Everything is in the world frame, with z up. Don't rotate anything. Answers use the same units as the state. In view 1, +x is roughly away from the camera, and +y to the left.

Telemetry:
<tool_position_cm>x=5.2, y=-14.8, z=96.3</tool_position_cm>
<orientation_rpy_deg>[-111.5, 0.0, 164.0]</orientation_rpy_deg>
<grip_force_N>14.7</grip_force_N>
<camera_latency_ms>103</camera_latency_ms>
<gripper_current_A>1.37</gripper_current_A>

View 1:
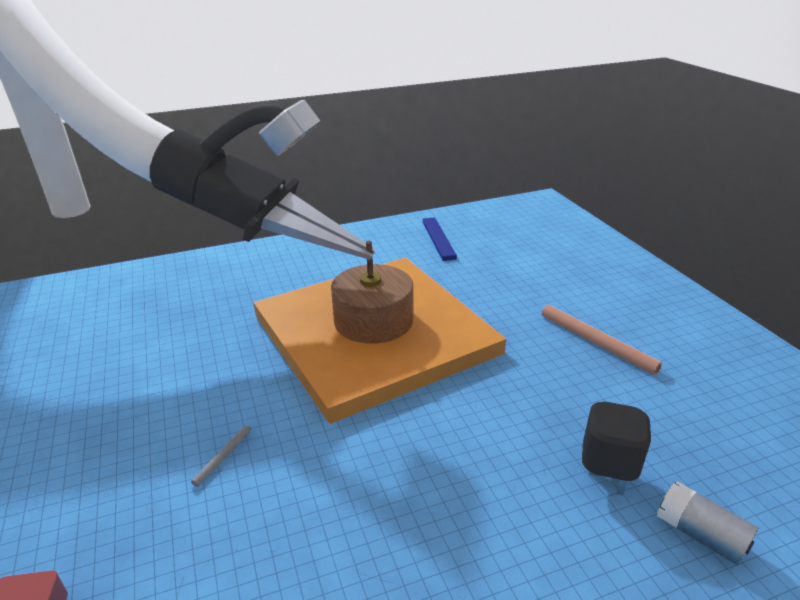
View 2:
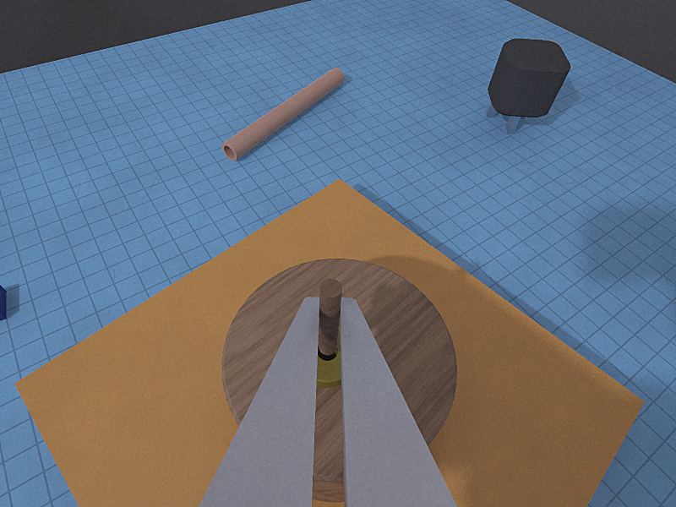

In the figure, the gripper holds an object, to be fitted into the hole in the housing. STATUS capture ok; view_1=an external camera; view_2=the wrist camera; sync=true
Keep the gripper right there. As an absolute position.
x=5.2, y=-14.8, z=96.3
